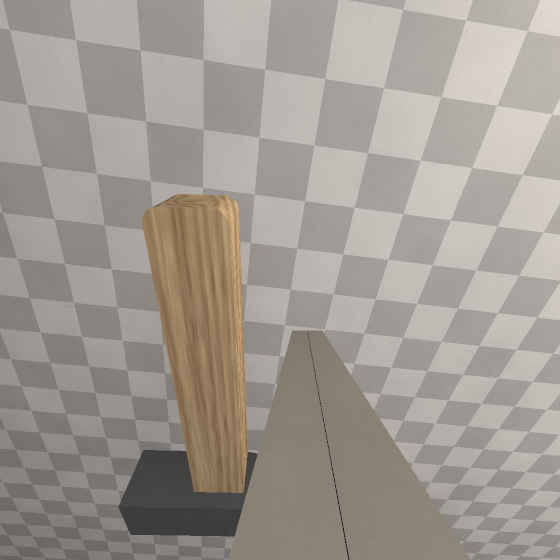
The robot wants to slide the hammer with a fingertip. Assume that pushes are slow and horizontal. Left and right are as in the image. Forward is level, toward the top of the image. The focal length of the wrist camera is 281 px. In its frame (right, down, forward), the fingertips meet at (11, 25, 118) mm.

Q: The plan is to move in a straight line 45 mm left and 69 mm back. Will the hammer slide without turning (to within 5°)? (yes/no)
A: no

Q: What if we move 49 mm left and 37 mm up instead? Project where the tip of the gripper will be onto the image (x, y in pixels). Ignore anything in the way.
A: (155, 417)
